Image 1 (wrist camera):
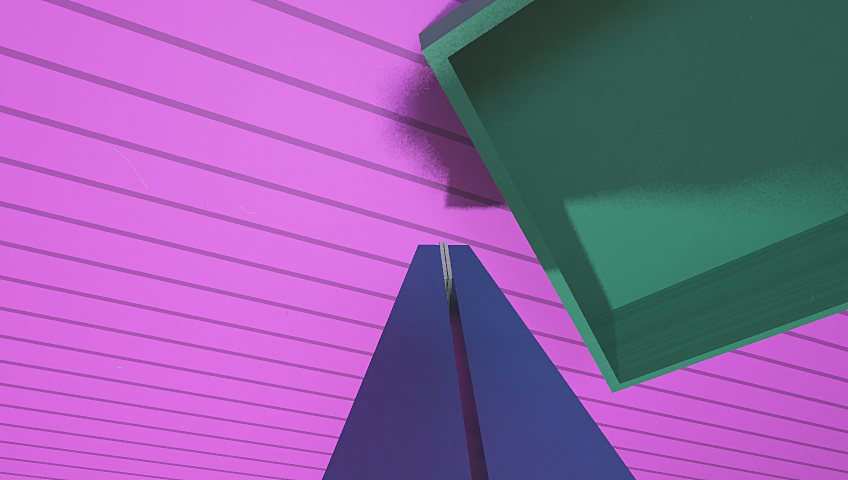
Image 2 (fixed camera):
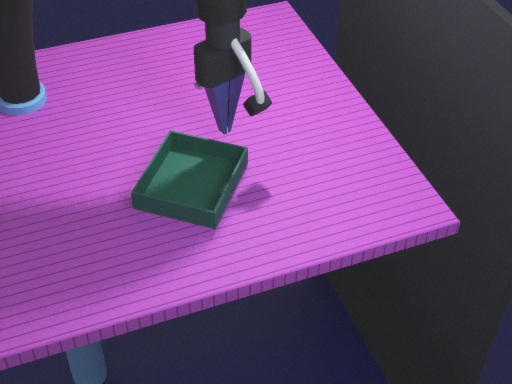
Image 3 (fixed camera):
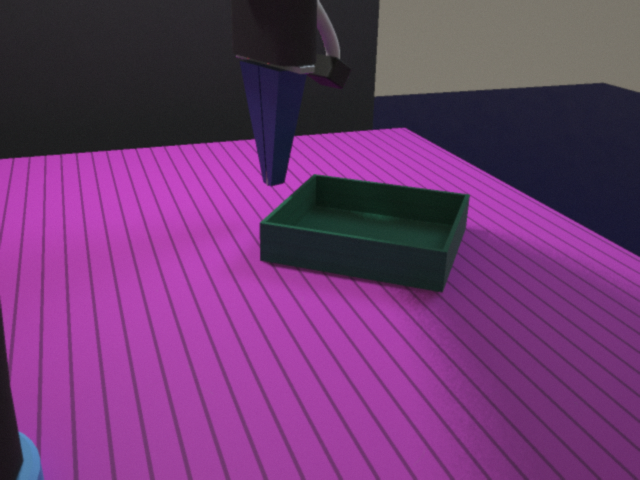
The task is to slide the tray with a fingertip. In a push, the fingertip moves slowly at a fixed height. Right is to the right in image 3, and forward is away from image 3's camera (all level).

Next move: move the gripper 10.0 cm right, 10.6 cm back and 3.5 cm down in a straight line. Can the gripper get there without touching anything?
No
